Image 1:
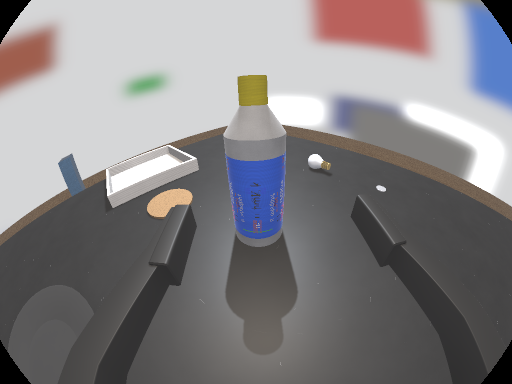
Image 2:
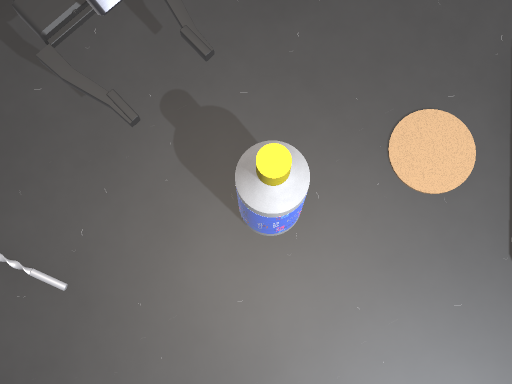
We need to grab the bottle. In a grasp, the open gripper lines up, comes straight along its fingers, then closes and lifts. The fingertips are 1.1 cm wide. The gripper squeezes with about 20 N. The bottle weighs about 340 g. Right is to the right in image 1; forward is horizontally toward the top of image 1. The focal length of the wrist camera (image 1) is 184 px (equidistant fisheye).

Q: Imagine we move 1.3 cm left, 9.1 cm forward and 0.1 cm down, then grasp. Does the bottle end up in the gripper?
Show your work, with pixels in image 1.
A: Open fingertips: (210, 152) and (295, 148)
Their height above the table: 12.3 cm
Way in: clear.
The fingers overlap it by 0.4 cm from their tips.
They meet a corner or a slope.
That's too steep for friction to hold.
Answer: No.
